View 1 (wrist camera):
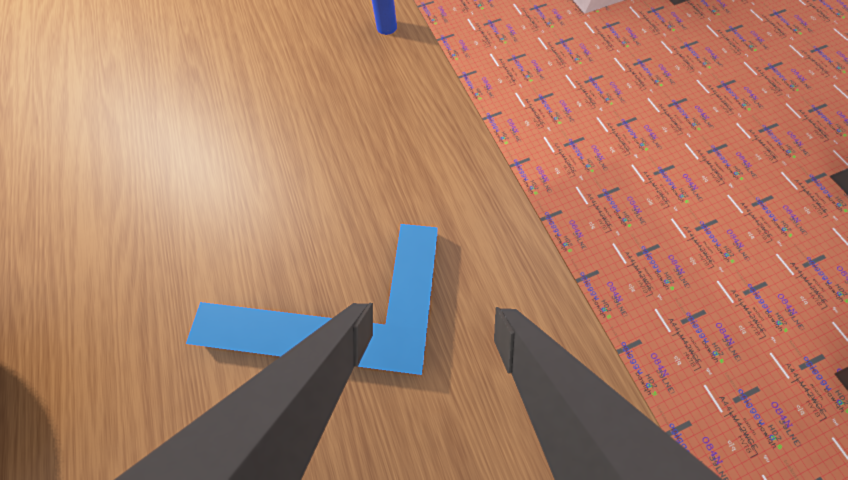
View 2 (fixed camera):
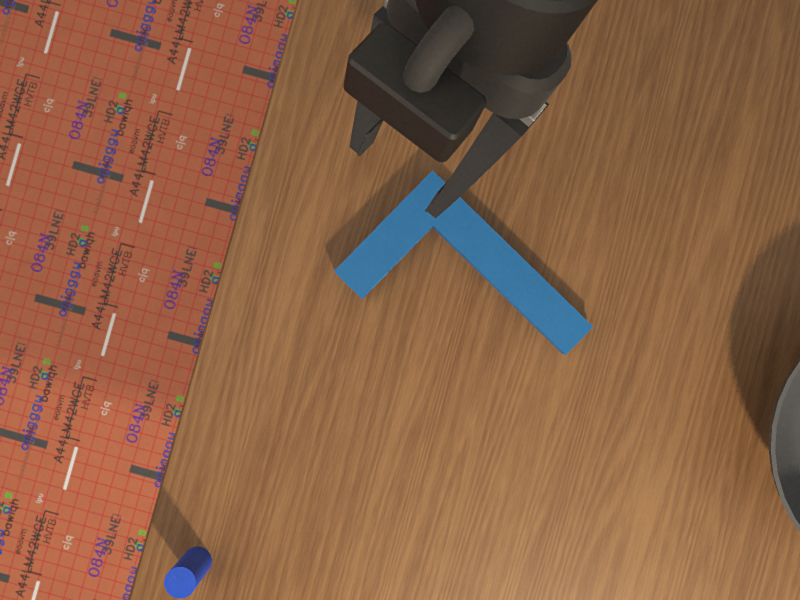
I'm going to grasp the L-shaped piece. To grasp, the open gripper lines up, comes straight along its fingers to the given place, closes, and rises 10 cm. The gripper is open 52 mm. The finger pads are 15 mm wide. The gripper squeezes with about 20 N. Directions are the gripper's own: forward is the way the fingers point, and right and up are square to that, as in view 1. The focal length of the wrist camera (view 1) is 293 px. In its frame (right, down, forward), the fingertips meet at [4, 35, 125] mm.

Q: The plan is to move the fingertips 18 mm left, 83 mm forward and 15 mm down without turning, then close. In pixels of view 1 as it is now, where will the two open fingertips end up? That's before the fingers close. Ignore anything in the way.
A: [372, 293] and [444, 296]

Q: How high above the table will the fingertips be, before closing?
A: 10 mm

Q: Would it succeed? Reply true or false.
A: true

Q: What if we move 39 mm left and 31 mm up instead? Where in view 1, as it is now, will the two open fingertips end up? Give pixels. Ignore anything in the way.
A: [281, 245] and [403, 248]

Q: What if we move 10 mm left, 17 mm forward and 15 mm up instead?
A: [359, 275] and [467, 278]

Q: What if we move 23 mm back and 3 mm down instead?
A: [358, 352] and [507, 359]

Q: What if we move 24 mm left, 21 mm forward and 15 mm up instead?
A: [333, 273] and [437, 276]

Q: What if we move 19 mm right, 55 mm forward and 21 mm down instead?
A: [422, 318] and [506, 321]

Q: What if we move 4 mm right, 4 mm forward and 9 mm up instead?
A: [384, 297] and [503, 301]

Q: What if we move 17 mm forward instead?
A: [380, 306] and [487, 310]

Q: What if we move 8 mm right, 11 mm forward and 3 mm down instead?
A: [394, 316] and [506, 321]
